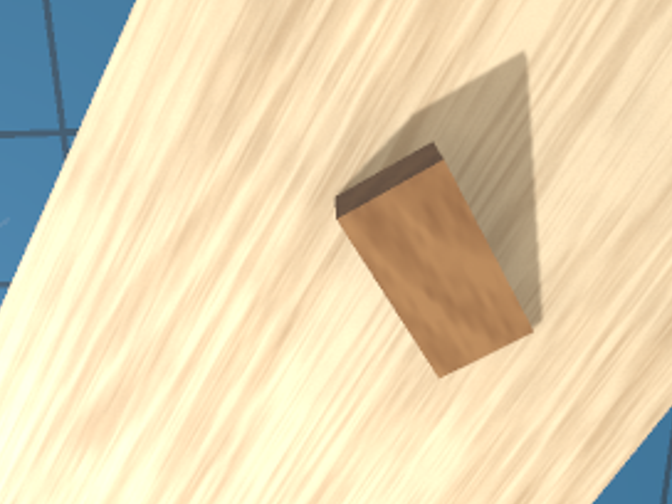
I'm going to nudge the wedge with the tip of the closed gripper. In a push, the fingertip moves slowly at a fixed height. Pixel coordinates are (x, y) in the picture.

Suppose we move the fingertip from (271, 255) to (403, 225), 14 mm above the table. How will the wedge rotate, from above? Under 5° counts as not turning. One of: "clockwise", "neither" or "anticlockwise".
clockwise
